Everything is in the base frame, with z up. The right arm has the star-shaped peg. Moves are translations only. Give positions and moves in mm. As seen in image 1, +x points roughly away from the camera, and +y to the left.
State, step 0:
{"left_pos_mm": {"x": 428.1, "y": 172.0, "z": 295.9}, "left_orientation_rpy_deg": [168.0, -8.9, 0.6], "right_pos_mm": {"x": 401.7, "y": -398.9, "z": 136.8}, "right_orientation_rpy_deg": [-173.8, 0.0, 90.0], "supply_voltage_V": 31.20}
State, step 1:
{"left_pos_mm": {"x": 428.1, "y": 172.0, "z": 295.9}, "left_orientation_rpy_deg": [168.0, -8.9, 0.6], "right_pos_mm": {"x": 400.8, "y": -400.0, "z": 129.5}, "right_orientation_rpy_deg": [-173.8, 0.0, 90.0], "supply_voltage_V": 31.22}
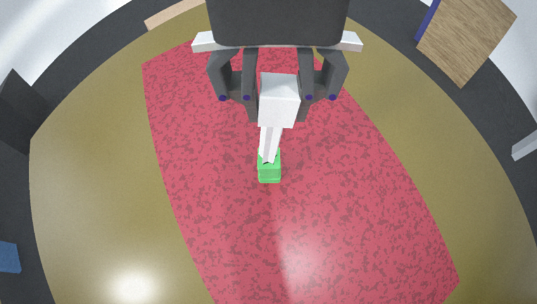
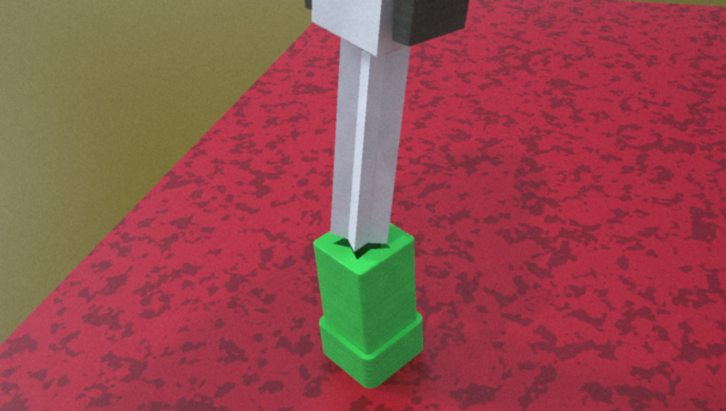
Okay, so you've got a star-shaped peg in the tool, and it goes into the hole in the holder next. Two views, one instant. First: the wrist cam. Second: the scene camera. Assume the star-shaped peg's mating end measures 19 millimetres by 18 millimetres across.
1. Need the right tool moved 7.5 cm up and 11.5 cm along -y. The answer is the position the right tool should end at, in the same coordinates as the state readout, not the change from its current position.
{"x": 400.8, "y": -515.0, "z": 204.5}
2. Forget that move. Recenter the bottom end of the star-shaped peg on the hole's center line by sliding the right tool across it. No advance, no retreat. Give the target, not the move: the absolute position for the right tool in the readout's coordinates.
{"x": 400.8, "y": -401.1, "z": 129.5}
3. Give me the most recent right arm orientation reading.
[-173.8, 0.0, 90.0]
